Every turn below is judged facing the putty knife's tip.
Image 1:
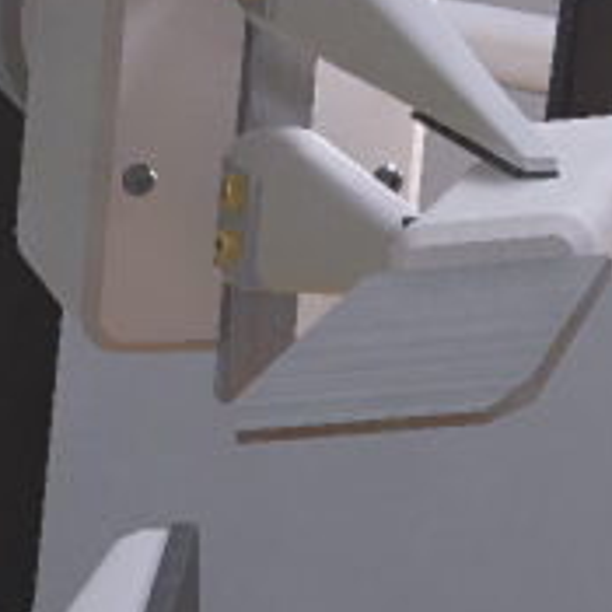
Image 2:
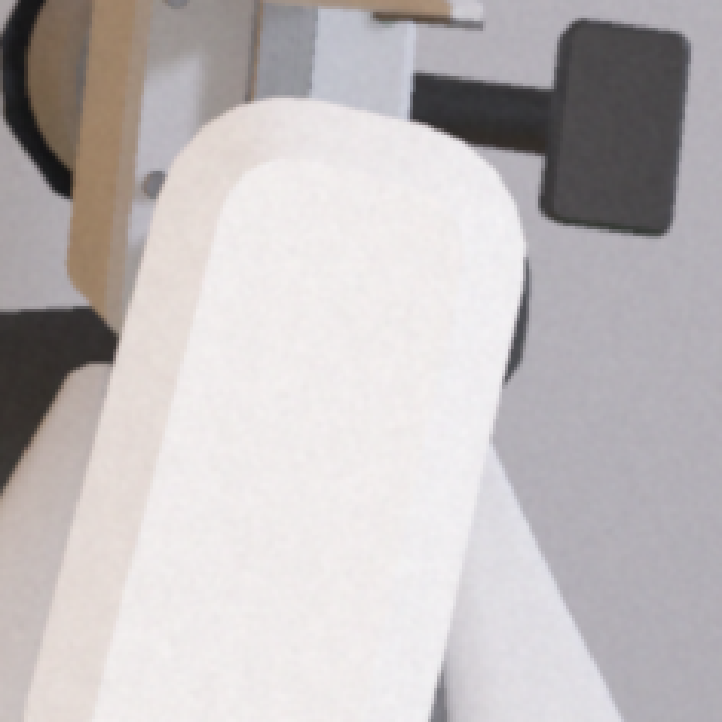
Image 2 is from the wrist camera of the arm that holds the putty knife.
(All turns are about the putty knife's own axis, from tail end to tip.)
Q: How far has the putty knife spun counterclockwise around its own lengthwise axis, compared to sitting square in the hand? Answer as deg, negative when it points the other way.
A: 12
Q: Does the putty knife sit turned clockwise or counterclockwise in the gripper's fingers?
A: counterclockwise
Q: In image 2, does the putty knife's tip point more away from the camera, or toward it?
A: away
